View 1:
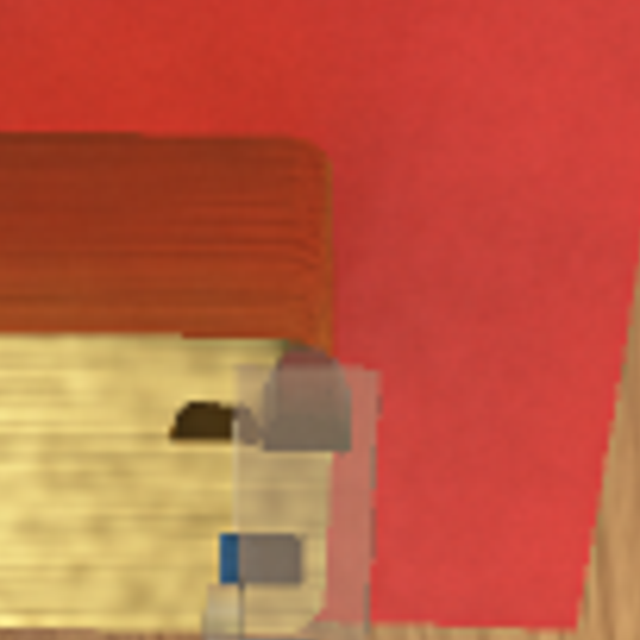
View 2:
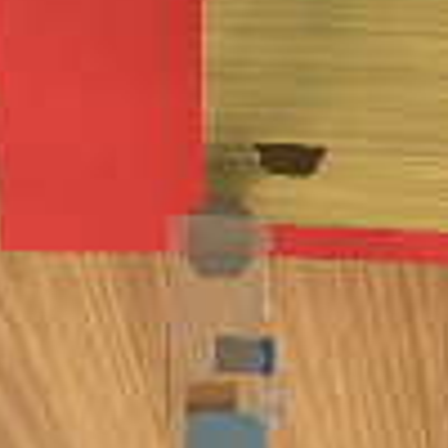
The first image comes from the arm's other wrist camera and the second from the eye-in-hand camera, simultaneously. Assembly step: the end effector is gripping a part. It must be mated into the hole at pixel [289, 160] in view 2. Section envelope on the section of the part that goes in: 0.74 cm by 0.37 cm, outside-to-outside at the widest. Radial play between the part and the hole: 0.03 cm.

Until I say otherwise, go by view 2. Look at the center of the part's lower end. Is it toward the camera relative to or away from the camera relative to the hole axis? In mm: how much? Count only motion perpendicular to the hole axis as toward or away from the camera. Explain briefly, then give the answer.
View 2: leading end at [221, 210], hole at [289, 160]
View 1: leading end at [306, 359], hole at [215, 424]
Let g be the gap along the axis, d the offset away from view 2's camera, and s the offset to the right in view 2
s ≈ -7.8 mm
In view 2 it looks 5.7 mm out along the axis: 0.54 g + 0.84 d + 0.04 s = 5.7
In view 1 it looks -6.0 mm out along the axis: 0.6 g - 0.8 d + 0.07 s = -6.0
Solving: g = 0.2 mm, d = 7.0 mm
So: Away, 7.0 mm

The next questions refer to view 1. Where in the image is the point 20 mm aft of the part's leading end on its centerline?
[305, 510]

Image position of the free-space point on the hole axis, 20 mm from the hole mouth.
[203, 577]

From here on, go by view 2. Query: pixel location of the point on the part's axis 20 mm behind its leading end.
[216, 318]

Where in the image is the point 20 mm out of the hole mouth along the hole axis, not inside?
[292, 265]

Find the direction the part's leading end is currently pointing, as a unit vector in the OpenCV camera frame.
[0.03, -0.75, 0.66]

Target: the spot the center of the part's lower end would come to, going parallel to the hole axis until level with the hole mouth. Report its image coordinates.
[221, 210]

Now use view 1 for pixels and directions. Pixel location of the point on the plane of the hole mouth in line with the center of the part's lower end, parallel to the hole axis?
[306, 358]

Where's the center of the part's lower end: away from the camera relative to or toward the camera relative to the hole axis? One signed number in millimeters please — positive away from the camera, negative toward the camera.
-7.4
